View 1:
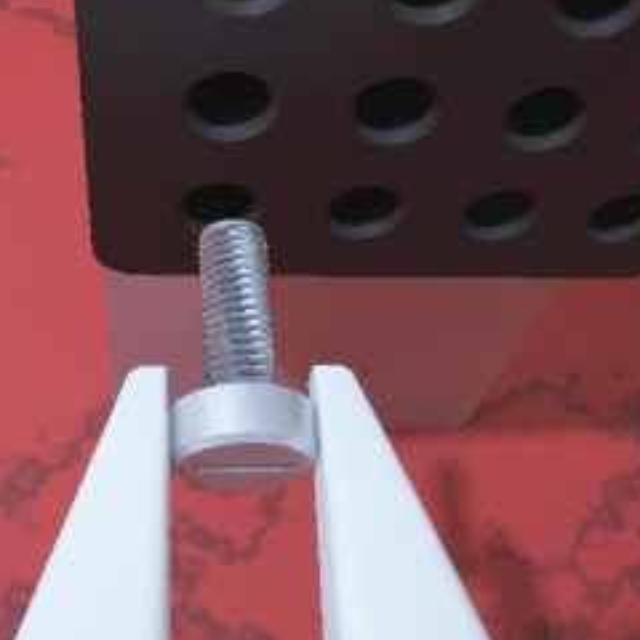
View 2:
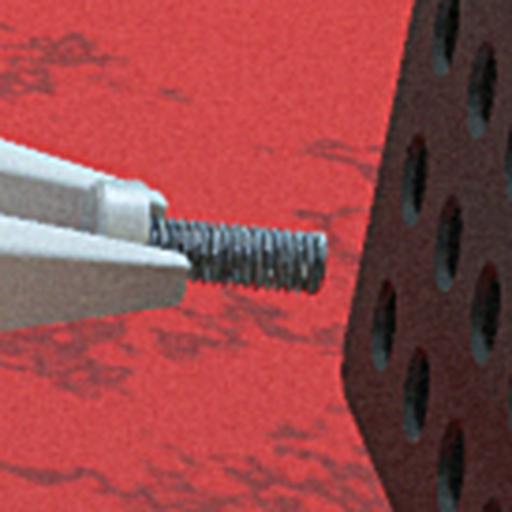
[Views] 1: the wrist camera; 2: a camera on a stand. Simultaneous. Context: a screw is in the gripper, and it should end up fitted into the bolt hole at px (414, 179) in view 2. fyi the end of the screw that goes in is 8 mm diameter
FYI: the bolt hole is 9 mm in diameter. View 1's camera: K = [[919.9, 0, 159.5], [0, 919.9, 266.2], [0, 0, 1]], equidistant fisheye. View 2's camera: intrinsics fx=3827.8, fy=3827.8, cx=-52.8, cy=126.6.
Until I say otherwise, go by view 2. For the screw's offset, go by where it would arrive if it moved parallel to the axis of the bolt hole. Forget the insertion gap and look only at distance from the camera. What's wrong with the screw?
Too far from the camera.
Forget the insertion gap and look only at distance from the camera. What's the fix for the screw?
Move it toward the camera.
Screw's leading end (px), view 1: (232, 238)
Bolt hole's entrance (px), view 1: (230, 107)
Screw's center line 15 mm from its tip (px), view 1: (238, 352)
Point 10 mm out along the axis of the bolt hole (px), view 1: (234, 176)
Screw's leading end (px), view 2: (319, 264)
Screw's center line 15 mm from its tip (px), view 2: (196, 252)
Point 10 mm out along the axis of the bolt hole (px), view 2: (332, 170)
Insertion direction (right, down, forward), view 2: [0.98, 0.11, 0.14]
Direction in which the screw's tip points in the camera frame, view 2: [0.99, 0.10, 0.14]
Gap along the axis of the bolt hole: 9.5 mm
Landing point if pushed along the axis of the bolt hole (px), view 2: (396, 272)
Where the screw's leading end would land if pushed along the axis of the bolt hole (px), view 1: (228, 174)
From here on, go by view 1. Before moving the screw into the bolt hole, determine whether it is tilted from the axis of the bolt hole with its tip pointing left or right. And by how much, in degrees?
0.0°
